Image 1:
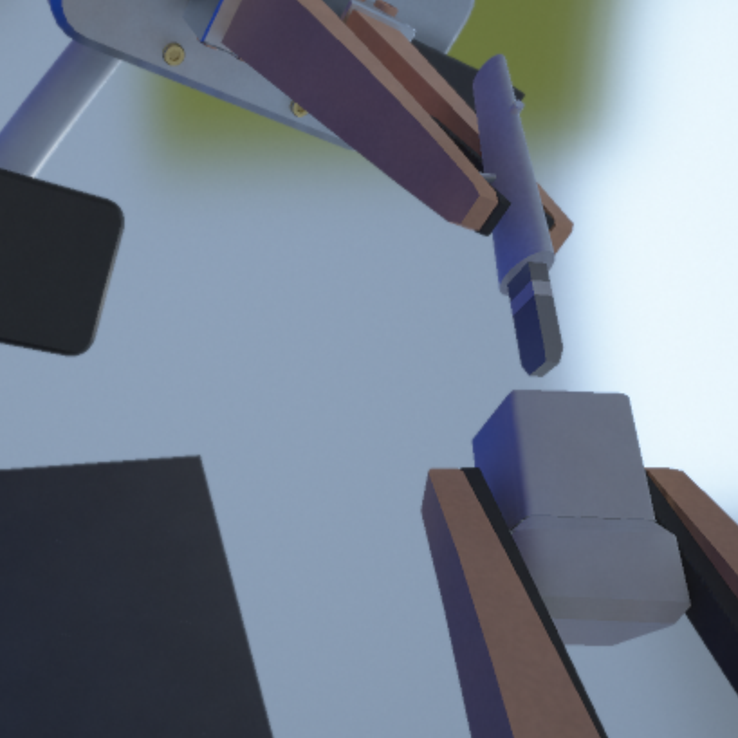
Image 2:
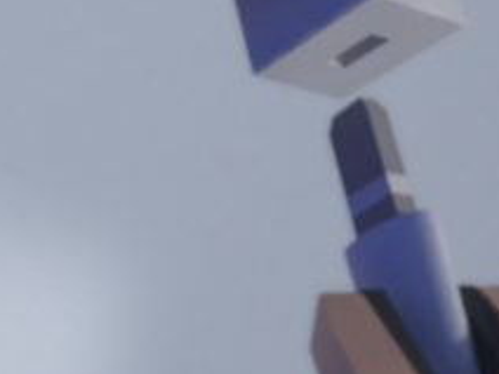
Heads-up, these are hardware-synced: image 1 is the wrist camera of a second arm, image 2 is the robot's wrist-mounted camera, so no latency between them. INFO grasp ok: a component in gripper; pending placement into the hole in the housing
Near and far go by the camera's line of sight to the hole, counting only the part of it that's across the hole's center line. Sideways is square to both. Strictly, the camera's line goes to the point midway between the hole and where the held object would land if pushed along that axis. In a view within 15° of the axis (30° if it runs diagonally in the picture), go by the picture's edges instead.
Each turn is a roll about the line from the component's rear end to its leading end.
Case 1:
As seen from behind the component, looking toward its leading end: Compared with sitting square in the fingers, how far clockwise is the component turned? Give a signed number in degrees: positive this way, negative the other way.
+21
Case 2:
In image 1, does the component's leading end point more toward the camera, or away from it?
Toward
